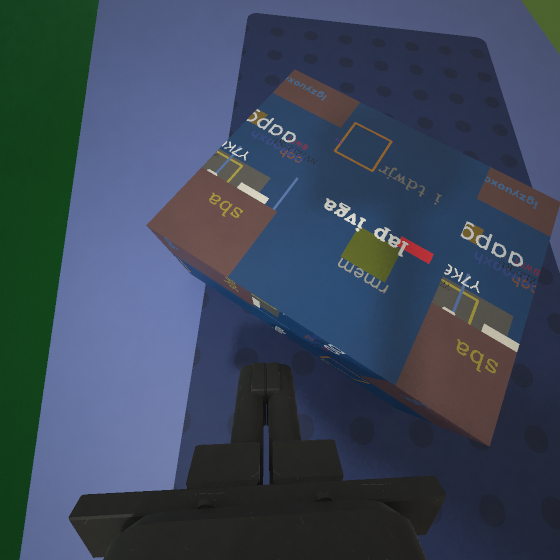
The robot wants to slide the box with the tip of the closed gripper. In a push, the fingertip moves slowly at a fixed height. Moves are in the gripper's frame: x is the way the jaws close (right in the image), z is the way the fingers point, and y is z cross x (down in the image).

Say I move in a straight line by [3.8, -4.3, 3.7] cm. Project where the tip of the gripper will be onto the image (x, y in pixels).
[327, 279]

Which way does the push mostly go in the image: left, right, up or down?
up

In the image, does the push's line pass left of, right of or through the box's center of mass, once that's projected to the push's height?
Through it

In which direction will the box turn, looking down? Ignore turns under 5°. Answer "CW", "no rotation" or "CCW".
no rotation

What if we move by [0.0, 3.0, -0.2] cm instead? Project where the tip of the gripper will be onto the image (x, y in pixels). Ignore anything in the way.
[266, 421]

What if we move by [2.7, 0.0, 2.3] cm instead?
[308, 350]

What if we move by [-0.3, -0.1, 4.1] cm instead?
[262, 332]

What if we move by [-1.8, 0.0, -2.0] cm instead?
[226, 415]

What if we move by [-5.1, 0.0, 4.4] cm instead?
[192, 332]

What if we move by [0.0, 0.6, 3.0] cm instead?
[265, 351]

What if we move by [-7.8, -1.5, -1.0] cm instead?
[93, 377]
